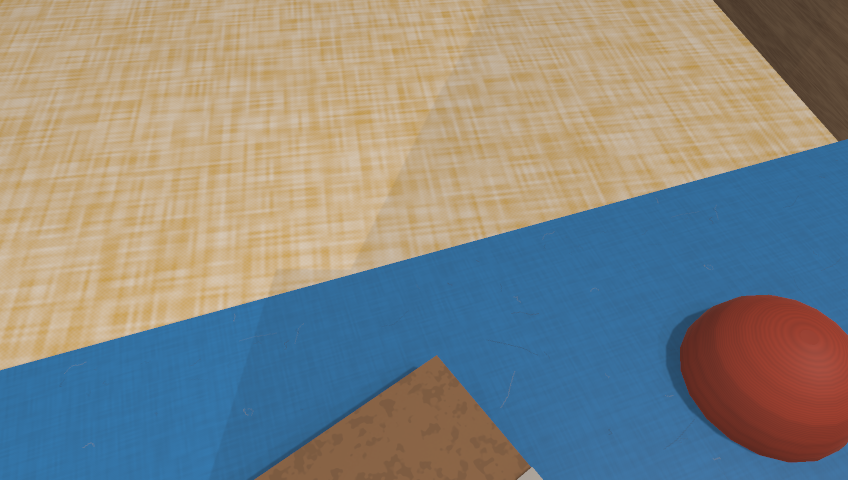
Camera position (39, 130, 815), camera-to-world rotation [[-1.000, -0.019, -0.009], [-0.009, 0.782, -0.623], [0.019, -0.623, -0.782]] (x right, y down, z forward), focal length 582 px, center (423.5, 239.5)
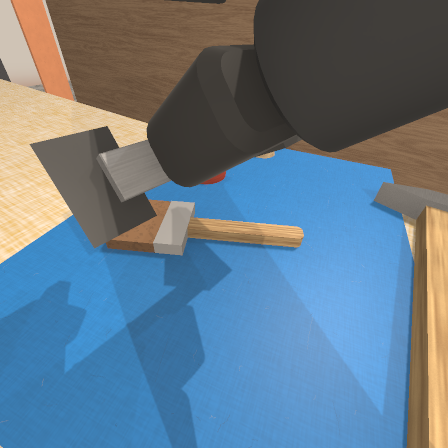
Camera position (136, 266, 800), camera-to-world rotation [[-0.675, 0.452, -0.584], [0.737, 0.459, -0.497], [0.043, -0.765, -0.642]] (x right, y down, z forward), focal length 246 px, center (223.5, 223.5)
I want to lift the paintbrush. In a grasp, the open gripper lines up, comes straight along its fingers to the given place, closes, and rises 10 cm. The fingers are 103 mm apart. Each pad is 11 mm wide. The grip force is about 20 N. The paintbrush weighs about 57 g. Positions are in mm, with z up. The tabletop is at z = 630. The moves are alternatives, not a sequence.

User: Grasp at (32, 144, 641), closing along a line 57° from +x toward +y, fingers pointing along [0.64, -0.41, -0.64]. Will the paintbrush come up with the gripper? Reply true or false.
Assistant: false

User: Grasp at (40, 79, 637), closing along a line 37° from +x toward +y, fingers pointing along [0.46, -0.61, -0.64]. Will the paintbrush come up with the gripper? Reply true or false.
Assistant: true

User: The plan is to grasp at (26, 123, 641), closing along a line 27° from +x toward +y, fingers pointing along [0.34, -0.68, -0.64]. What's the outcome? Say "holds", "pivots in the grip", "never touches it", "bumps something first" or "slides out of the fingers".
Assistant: holds

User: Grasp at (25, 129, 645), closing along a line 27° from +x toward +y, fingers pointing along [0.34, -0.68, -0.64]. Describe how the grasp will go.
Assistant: It slips out as the fingers close.

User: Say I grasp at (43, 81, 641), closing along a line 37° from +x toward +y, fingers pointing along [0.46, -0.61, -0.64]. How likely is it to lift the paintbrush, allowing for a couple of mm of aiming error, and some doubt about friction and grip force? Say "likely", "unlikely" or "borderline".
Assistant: likely

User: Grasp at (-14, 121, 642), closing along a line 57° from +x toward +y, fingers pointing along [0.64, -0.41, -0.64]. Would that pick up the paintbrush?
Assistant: Yes.
